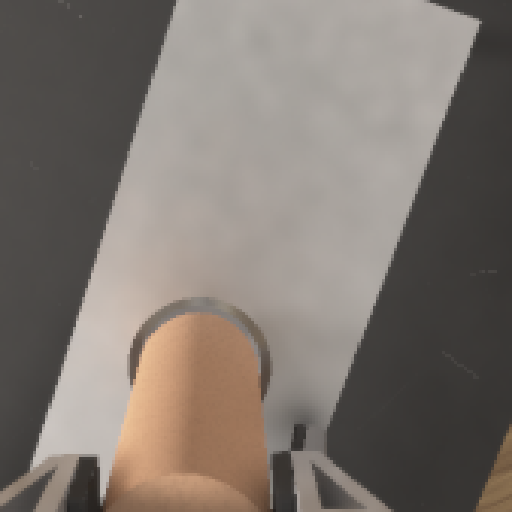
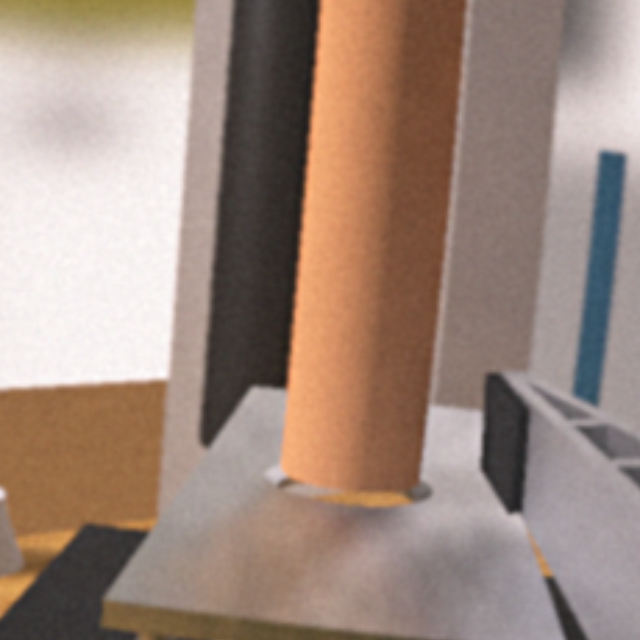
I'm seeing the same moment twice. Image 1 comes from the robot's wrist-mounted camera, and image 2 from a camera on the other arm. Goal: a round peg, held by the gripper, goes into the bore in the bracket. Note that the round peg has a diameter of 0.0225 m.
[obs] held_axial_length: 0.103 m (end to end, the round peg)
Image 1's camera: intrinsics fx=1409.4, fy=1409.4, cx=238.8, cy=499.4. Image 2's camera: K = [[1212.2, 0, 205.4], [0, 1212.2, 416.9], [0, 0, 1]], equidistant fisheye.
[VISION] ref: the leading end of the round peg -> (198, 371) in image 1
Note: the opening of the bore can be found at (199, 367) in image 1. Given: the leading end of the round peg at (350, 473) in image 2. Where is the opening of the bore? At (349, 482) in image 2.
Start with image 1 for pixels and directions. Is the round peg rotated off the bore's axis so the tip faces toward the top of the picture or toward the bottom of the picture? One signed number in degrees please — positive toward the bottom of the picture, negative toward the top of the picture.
0
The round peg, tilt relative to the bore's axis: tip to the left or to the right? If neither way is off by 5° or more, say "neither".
neither
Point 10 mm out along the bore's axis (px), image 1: (198, 379)
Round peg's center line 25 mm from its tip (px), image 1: (196, 403)
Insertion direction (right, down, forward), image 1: [-0.01, -0.31, 0.95]
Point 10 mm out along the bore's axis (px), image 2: (356, 421)
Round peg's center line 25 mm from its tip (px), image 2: (366, 319)
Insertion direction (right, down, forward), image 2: [-0.08, 0.98, 0.21]
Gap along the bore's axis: 1 mm
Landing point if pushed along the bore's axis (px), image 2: (349, 482)
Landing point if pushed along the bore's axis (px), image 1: (199, 369)
